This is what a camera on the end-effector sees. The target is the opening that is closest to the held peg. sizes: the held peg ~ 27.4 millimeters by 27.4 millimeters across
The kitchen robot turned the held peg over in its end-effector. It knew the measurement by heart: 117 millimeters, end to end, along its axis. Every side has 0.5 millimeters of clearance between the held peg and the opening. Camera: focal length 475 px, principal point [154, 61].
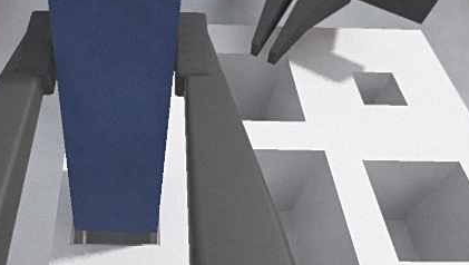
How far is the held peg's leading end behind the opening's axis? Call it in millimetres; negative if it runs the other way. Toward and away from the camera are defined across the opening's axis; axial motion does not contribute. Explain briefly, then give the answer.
Leading end at [118, 195], opening at [117, 203]
Gap along the axis ≈ 4.6 mm
Pushed straight in, it lands at [118, 201]
Its miss has a component of 1.9 px away from the viewer
Scale that way ≈ 2.59 px/mm
Offset = 1.9 / 2.59 = 0.7 mm
Answer: +0.7
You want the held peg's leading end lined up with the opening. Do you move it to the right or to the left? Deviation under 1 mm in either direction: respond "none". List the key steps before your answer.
Leading end at [118, 195], opening at [117, 203]
Gap along the axis ≈ 4.6 mm
Pushed straight in, it lands at [118, 201]
Its miss has a component of 1.7 px to the right
Scale that way ≈ 2.8 px/mm
Offset = 1.7 / 2.8 = 0.6 mm
Answer: none
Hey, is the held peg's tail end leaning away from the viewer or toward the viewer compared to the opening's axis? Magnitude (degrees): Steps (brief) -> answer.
Leading end at [118, 195]
50 mm back along its center line: [118, 94]
If it were straight, that would be at [117, 107]
The difference has a component of 12.8 px away from the viewer
At about 2.79 px/mm, that's 12.8 / 2.79 = 4.6 mm
Its tail end leans asin(4.6 / 50) = 5° that way, so its leading end points toward the viewer
Answer: 5° away
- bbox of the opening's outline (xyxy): [73, 168, 157, 243]
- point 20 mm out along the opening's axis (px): [116, 174]
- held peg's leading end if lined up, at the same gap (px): [117, 197]
